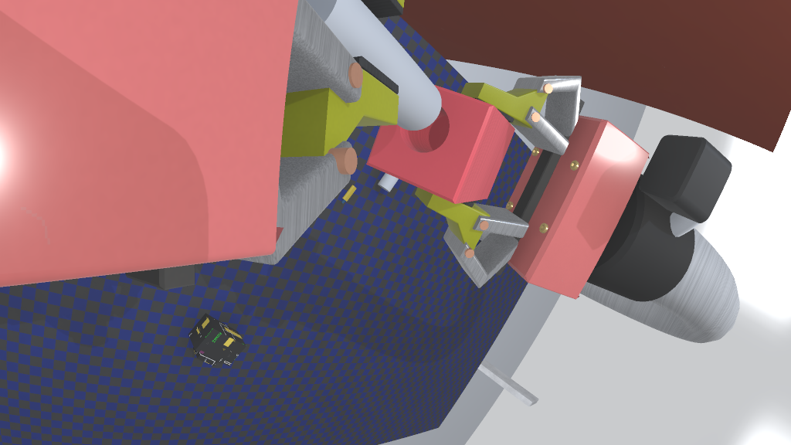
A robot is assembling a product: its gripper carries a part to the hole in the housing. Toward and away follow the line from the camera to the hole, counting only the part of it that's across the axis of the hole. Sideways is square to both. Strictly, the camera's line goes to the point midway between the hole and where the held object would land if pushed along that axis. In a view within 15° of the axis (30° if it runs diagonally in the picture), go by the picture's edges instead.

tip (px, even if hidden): (416, 105)
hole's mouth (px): (424, 126)
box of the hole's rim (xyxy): [399, 100, 449, 152]
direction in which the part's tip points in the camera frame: [0.36, 0.02, 0.93]
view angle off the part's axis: 25 deg
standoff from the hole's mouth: 9.5 mm
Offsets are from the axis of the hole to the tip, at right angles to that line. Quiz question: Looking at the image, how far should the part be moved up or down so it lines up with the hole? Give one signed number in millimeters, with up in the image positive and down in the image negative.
-6.0 mm
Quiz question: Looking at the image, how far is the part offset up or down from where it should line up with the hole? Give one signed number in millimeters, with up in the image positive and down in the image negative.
+6.0 mm
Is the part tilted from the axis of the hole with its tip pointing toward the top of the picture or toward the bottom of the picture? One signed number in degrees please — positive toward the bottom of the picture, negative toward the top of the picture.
7
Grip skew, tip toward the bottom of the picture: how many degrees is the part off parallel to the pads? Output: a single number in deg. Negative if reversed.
2
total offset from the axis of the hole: 6.5 mm
